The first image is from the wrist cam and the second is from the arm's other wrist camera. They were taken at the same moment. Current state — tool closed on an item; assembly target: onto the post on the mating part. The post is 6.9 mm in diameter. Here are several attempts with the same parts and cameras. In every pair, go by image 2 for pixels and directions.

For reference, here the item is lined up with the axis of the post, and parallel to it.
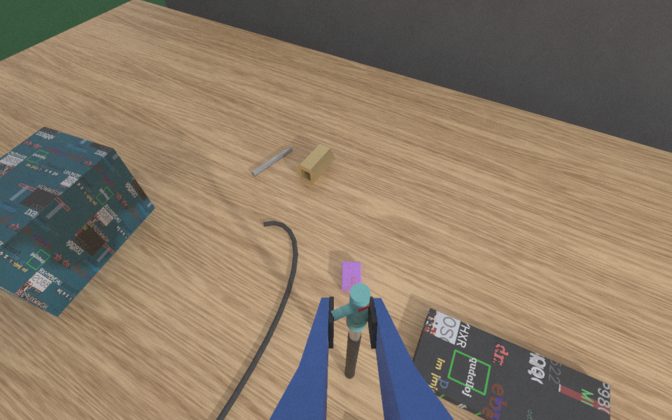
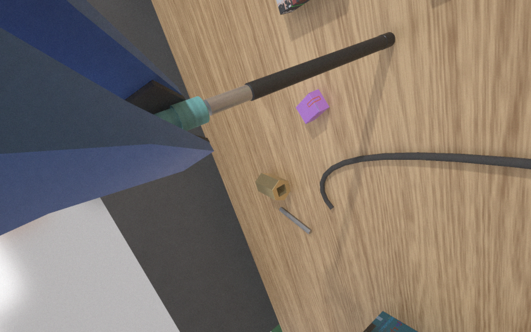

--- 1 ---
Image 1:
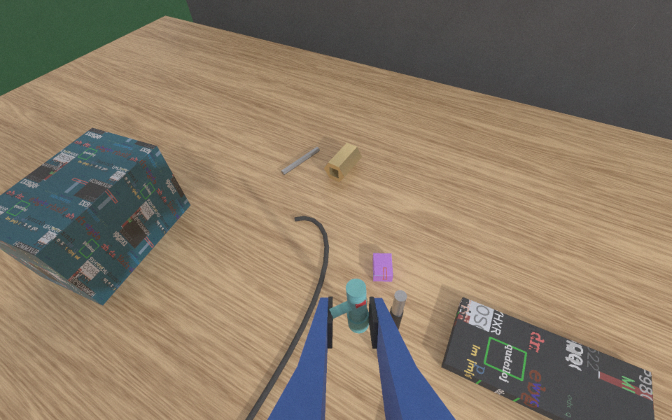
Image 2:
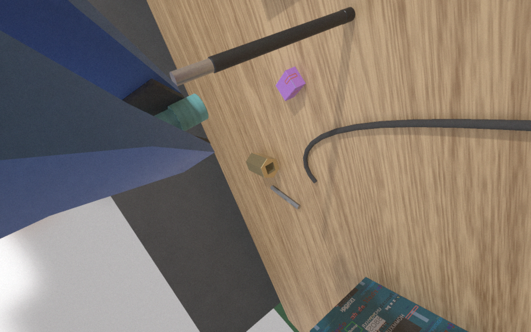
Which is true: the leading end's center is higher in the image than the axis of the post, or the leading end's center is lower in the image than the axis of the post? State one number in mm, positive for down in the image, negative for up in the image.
+14
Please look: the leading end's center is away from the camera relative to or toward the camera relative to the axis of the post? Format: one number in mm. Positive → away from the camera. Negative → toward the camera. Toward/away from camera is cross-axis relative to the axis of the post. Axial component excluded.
-25
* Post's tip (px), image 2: (173, 79)
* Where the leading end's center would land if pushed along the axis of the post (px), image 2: (202, 105)
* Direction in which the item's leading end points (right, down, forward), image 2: [0.78, -0.51, 0.35]
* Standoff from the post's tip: 0 mm

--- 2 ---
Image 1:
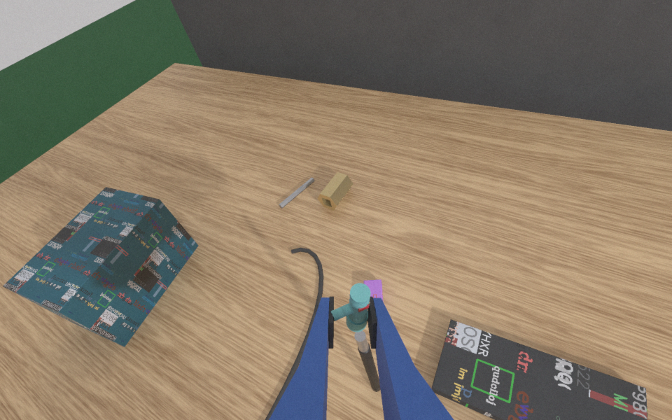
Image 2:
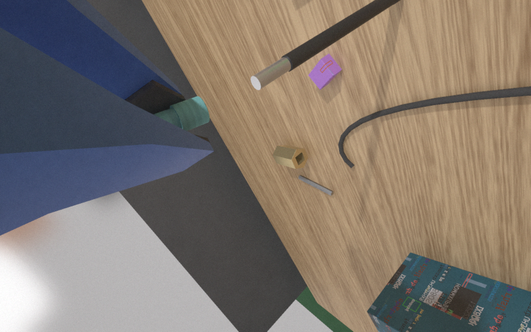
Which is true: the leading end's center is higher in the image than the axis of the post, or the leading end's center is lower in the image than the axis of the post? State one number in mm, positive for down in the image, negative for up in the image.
-2
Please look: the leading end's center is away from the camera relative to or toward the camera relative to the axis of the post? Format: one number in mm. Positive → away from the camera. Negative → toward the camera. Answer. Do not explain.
-2
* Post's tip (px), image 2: (255, 83)
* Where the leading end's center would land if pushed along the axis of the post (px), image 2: (255, 77)
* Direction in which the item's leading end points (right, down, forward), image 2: [0.80, -0.43, 0.42]
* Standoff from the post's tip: 29 mm

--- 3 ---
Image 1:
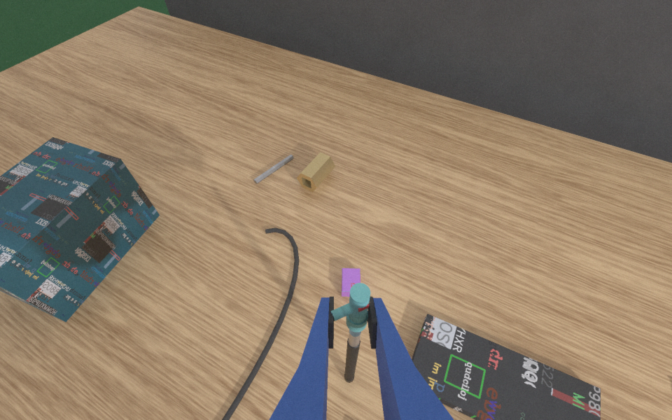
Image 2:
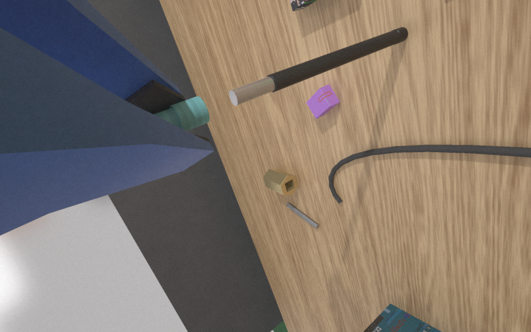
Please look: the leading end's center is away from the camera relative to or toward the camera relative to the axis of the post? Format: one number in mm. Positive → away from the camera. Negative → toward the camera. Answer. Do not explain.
0
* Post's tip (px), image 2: (233, 98)
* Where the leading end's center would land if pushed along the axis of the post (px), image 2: (233, 98)
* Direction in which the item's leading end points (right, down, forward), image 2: [0.80, -0.43, 0.42]
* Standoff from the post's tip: 14 mm

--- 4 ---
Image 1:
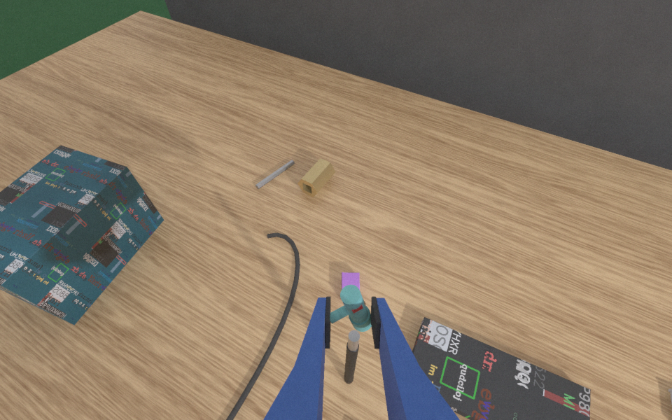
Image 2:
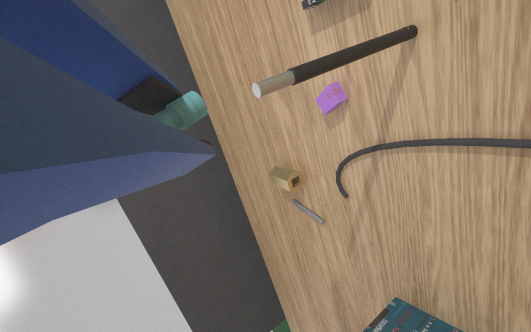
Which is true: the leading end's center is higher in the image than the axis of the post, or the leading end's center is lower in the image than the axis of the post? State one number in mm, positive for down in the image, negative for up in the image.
-3
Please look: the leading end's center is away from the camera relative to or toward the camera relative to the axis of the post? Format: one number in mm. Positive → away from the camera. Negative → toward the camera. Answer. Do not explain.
+1
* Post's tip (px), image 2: (256, 90)
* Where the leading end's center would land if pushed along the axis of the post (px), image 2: (252, 83)
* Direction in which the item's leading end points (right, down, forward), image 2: [0.68, -0.58, 0.45]
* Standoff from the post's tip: 27 mm
